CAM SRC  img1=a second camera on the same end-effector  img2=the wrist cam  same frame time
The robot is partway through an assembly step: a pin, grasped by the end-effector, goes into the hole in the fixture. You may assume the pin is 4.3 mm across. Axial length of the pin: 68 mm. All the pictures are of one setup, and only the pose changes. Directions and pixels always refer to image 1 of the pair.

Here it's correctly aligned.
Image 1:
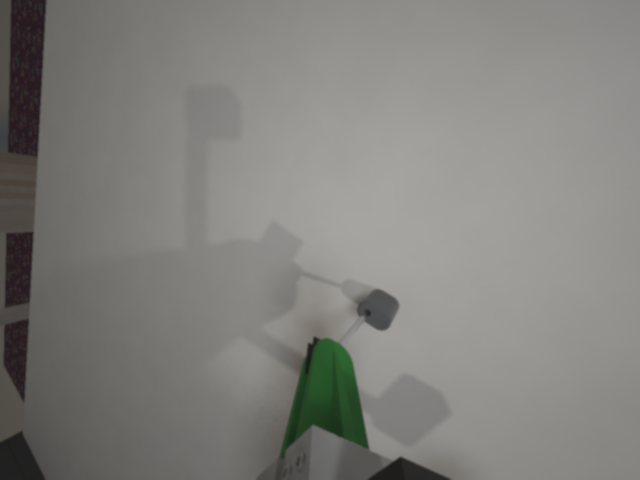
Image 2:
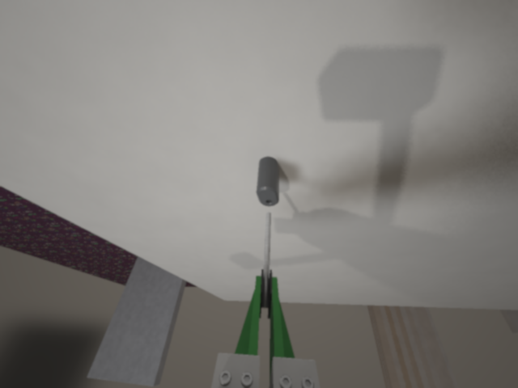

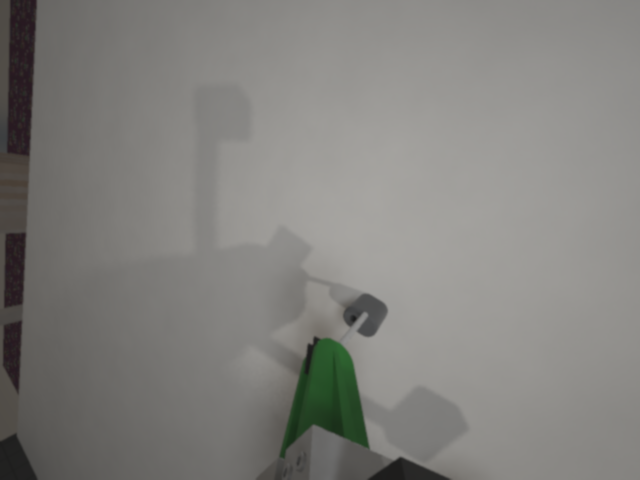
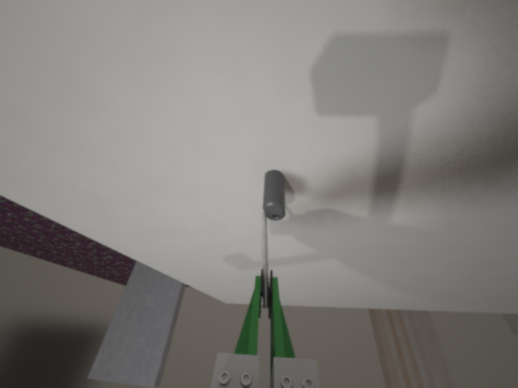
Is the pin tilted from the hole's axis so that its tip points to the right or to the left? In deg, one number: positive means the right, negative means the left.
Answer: 2.0
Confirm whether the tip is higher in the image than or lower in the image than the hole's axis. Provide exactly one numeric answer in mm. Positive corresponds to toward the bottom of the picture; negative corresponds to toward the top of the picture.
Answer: -4.9
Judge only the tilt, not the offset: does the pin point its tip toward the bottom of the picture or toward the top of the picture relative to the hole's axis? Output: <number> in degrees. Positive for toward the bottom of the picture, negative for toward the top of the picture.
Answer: -3.1
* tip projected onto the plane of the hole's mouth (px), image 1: (365, 314)
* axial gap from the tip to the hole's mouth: 0.3 mm

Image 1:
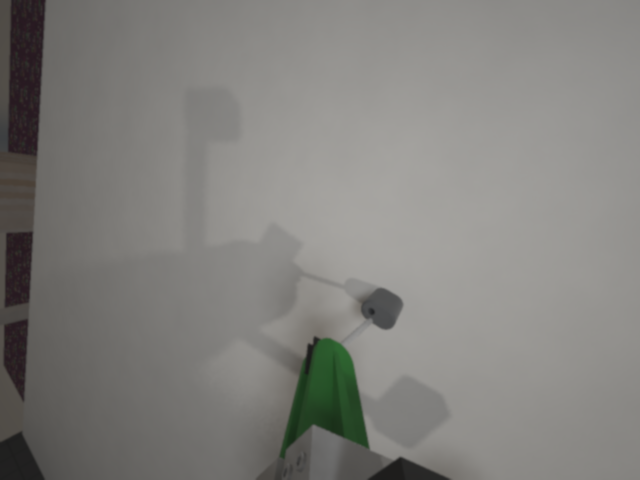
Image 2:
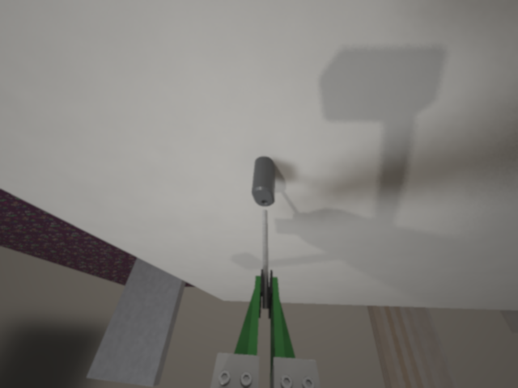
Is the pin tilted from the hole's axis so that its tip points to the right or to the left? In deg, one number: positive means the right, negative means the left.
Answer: 6.3
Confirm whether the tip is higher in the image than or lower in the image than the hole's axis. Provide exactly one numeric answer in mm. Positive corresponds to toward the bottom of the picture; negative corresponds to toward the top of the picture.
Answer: 2.4
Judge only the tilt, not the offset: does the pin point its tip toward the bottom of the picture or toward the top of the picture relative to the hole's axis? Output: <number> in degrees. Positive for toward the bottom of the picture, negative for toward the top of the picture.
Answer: 0.7
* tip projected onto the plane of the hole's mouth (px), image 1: (374, 315)
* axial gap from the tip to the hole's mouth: 10.5 mm

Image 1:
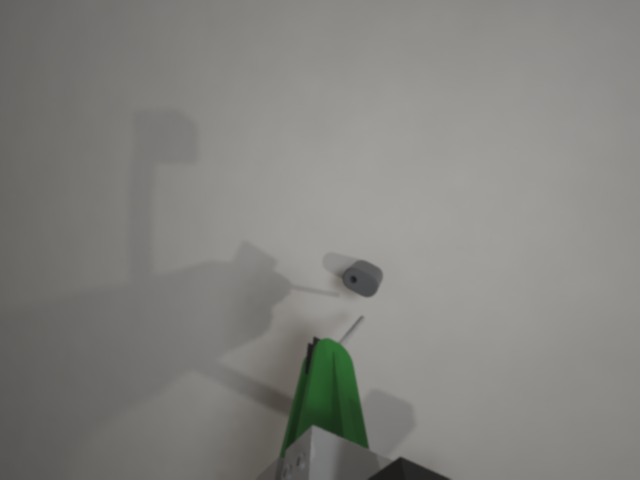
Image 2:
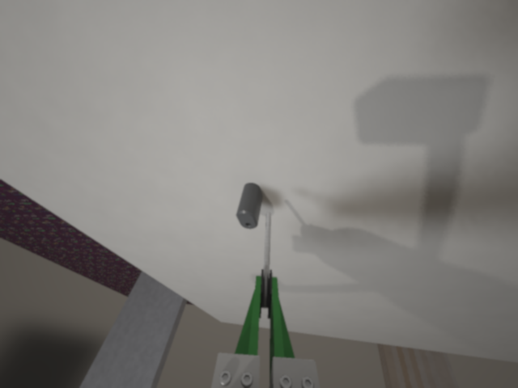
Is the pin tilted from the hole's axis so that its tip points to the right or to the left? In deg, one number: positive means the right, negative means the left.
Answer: 7.3
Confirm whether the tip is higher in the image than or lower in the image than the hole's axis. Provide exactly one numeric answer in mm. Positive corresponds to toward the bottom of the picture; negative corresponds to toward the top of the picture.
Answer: 28.0
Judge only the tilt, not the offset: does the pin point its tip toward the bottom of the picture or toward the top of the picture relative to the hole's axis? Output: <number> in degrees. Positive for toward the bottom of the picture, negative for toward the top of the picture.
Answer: -0.8
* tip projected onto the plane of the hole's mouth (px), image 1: (362, 317)
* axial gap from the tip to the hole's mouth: 0.9 mm
